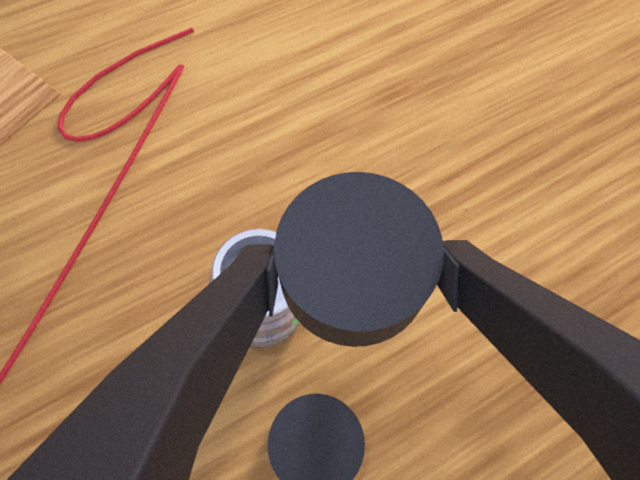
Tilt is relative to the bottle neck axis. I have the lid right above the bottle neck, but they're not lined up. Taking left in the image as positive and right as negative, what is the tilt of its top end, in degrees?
5°

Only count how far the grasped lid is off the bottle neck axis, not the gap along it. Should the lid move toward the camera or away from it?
away

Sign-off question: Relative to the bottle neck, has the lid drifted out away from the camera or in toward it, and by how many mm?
In toward the camera, 22 mm

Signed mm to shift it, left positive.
37 mm
